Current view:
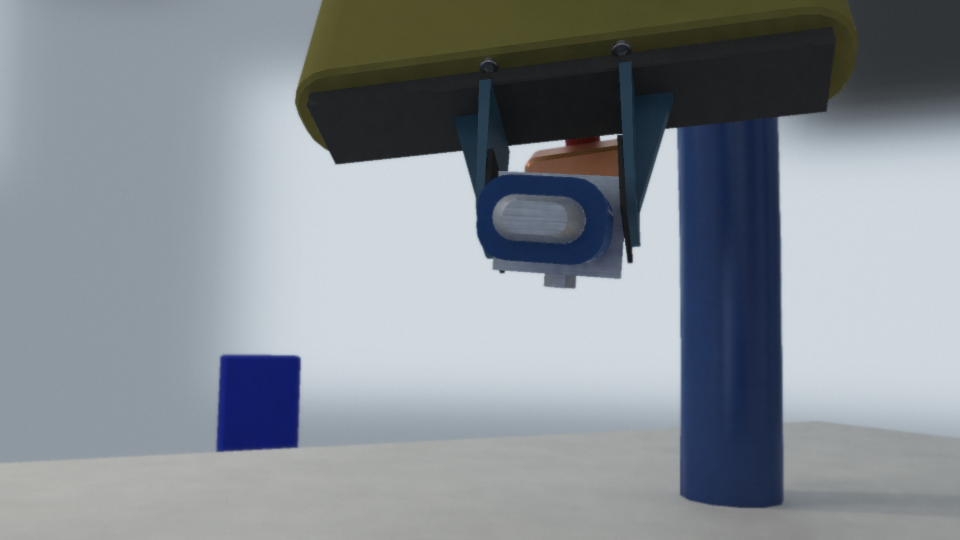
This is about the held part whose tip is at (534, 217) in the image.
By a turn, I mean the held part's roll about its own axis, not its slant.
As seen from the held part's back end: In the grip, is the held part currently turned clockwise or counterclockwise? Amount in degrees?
counterclockwise, 8 degrees
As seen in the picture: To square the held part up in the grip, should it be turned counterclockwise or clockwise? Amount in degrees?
counterclockwise, 8 degrees
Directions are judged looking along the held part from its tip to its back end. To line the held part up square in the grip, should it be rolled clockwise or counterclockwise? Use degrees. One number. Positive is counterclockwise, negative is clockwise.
8
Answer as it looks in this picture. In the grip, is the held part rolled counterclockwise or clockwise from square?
clockwise
